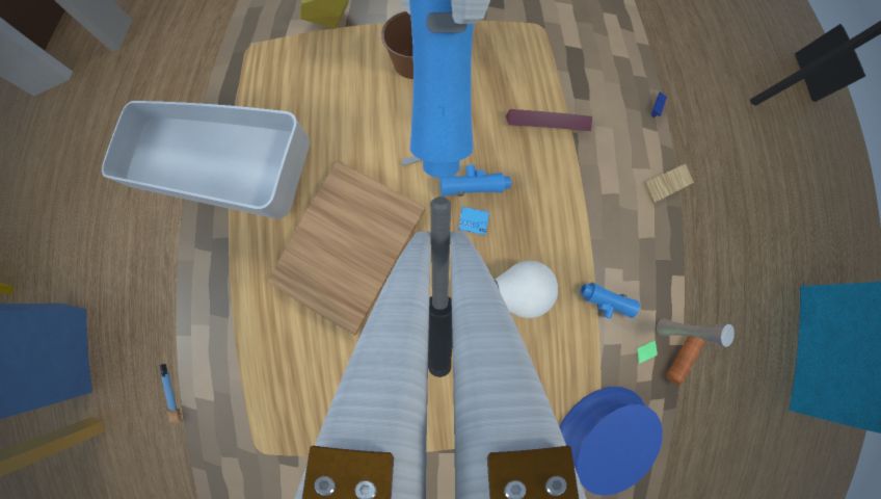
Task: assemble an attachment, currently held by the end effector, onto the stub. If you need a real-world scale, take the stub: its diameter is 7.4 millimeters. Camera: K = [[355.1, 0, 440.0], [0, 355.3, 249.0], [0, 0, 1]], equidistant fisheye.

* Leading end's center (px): x=441, y=168
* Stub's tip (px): x=440, y=200
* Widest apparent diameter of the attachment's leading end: 37 px
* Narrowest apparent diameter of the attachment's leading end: 19 px
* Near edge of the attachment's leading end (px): x=441, y=178
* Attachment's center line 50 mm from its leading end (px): x=442, y=18
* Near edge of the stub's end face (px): x=440, y=204
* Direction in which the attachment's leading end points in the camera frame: [-0.01, 0.72, 0.70]
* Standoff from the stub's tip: 11.5 mm
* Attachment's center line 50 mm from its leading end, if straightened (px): x=442, y=18
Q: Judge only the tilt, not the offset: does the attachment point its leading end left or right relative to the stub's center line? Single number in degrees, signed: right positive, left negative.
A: -0.1
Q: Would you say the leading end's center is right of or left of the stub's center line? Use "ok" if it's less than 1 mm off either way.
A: ok
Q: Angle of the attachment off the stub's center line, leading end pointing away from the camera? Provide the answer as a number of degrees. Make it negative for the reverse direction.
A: -0.1
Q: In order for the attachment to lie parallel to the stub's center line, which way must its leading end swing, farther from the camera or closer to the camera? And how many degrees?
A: Farther, 0.1°
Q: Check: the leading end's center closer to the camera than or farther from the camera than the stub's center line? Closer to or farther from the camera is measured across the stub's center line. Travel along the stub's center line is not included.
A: Farther
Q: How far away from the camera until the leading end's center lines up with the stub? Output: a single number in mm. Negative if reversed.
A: -2.9
